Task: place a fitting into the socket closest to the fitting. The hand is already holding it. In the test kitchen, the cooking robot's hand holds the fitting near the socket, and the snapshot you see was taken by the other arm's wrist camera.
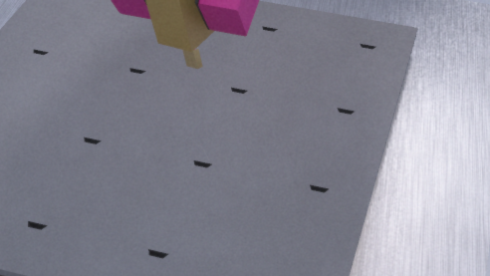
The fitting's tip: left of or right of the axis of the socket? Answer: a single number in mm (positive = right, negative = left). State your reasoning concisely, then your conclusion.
Tip at [193, 66], socket at [202, 164]
Gap along the axis ≈ 30.2 mm
Pushed straight in, it lands at [204, 159]
Its miss has a component of 3.4 px right
Scale that way ≈ 3.78 px/mm
Offset = 3.4 / 3.78 = 0.9 mm
So: 0.9
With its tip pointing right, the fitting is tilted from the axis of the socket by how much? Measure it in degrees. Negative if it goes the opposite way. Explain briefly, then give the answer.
Tip at [193, 66]
10 mm back along its center line: [184, 28]
If it were straight, that would be at [189, 29]
The difference has a component of 5.0 px left
At about 4.54 px/mm, that's 5.0 / 4.54 = 1.1 mm
Its top leans asin(1.1 / 10) = 6° that way, so its tip points right
So: 6
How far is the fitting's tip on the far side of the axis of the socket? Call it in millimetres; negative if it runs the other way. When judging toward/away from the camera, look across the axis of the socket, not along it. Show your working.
Tip at [193, 66], socket at [202, 164]
Gap along the axis ≈ 30.2 mm
Pushed straight in, it lands at [204, 159]
Its miss has a component of 4.8 px farther from the camera
Scale that way ≈ 2.67 px/mm
Offset = 4.8 / 2.67 = 1.8 mm
So: 1.8
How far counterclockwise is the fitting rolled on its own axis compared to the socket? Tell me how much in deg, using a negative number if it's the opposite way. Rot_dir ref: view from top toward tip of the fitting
-15
